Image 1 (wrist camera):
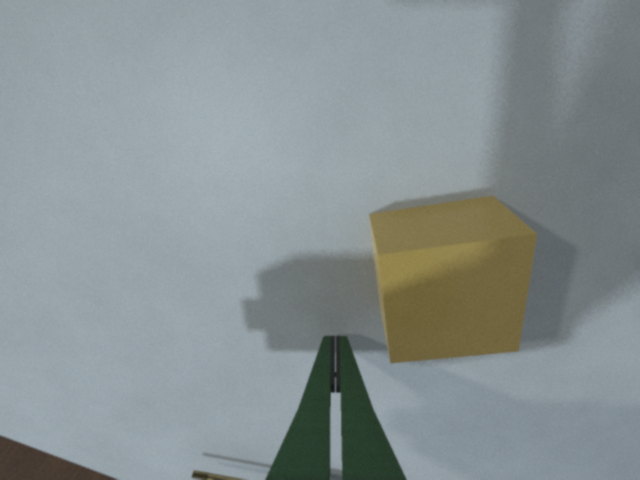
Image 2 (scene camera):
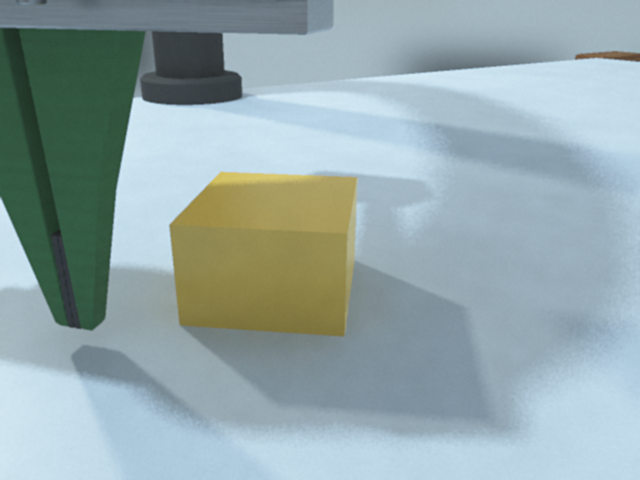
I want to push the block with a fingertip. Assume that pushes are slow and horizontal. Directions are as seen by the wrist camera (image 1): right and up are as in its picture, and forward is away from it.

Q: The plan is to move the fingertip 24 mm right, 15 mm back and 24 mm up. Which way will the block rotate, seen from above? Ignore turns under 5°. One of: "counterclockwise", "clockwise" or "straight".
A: counterclockwise
